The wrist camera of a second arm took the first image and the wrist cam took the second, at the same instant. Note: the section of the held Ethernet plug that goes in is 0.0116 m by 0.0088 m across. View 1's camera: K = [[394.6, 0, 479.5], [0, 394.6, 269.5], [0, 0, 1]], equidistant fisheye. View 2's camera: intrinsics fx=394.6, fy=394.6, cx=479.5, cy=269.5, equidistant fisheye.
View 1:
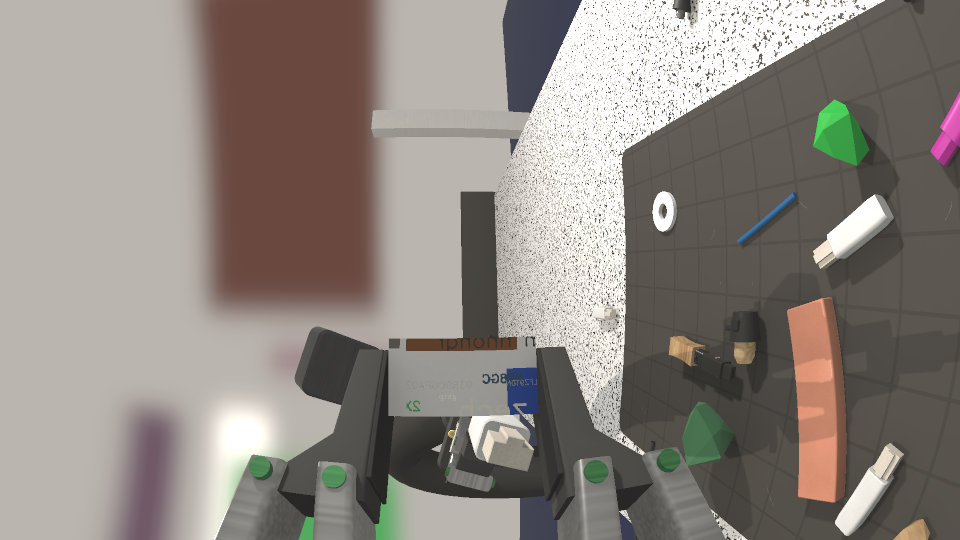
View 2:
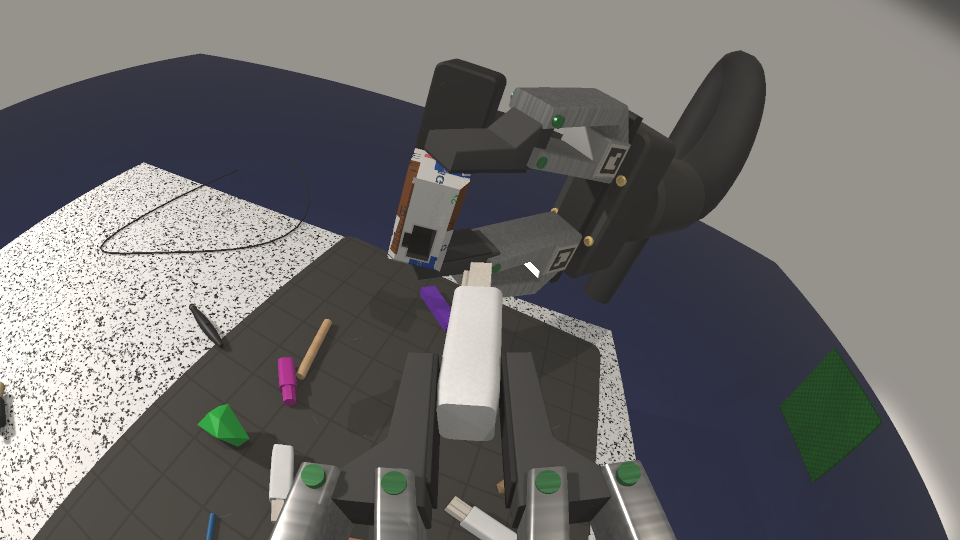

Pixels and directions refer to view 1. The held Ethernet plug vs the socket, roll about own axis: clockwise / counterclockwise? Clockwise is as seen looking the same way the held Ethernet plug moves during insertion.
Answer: counterclockwise
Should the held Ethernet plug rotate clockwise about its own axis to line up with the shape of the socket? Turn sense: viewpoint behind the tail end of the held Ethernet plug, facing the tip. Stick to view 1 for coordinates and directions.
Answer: yes
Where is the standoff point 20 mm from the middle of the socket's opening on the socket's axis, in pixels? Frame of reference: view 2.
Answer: (413, 285)
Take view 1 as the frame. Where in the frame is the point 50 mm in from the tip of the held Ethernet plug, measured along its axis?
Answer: (490, 423)
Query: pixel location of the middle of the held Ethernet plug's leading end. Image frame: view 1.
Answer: (511, 456)
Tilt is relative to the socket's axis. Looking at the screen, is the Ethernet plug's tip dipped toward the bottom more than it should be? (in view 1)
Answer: Yes
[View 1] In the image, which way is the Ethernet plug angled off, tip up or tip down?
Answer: Tip down
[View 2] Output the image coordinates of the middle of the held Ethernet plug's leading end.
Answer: (481, 277)
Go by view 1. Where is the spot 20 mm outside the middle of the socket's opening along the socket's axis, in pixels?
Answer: (483, 381)
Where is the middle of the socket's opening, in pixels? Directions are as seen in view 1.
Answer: (486, 379)
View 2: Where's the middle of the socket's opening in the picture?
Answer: (421, 243)
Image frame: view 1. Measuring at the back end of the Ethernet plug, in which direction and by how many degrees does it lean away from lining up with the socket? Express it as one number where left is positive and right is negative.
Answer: +3°
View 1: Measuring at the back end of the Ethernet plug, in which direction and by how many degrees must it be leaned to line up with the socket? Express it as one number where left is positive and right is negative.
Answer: -3°
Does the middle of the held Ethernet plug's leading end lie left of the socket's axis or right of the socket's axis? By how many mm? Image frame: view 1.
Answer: right, 6.6 mm
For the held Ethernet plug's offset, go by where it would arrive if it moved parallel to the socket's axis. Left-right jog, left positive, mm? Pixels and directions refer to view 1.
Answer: 6.6 mm
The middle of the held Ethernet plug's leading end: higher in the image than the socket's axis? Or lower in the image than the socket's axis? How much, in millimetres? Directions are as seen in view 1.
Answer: lower, 21.3 mm
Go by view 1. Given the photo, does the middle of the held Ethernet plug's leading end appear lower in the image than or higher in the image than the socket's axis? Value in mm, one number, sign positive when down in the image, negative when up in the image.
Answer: 21.3
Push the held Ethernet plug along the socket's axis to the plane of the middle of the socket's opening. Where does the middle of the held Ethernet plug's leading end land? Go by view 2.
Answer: (481, 274)
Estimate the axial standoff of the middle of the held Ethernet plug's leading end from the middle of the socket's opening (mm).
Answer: 1.4 mm
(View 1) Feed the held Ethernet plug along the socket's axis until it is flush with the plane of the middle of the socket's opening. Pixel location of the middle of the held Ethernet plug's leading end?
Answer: (511, 457)
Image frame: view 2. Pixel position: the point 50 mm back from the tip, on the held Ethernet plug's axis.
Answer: (468, 403)
